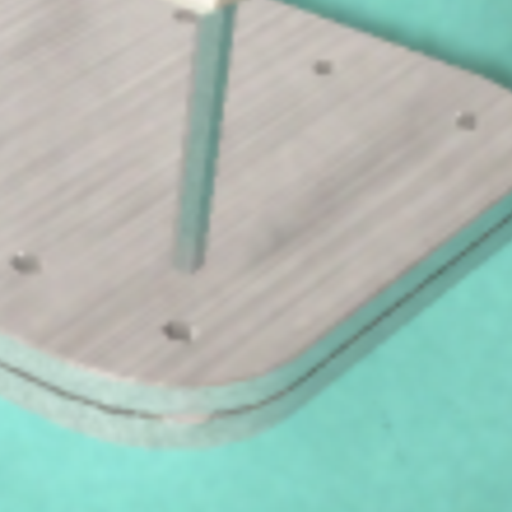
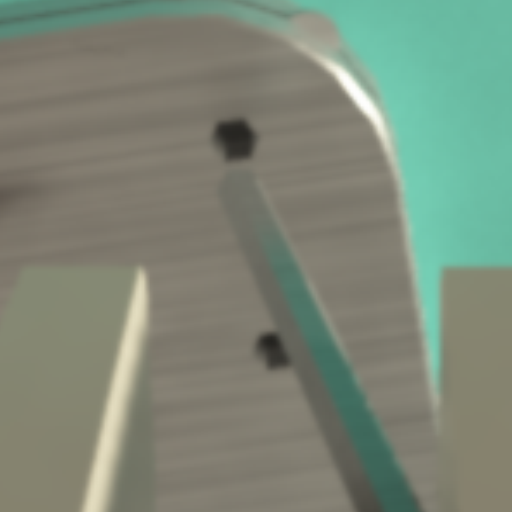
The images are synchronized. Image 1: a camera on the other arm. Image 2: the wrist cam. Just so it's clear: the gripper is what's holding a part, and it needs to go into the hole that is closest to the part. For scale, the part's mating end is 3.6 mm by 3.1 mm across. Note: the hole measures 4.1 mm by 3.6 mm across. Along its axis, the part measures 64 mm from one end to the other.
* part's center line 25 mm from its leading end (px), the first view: (209,66)
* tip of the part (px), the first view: (186,263)
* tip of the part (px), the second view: (239,188)
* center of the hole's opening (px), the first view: (181,331)
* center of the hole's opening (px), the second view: (234,140)
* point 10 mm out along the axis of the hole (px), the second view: (232,198)
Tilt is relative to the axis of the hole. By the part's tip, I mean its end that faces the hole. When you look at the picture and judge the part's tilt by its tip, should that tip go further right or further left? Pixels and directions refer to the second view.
The tip should go further right.
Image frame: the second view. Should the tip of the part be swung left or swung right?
It should be swung right.
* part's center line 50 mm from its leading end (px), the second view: (378,486)
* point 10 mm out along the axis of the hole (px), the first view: (192,246)
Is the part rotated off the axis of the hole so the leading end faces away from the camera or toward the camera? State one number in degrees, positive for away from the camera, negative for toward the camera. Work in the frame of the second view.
8
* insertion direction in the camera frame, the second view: [-0.04, -0.45, 0.89]
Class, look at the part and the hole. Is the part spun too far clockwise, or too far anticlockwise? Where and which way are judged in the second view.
clockwise
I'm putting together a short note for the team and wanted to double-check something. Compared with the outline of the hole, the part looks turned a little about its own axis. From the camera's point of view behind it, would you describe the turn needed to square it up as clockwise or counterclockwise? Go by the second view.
Counterclockwise
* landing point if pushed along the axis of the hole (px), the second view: (240,141)
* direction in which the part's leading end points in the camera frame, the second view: [-0.21, -0.32, 0.92]
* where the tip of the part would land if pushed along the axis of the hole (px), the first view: (177,332)
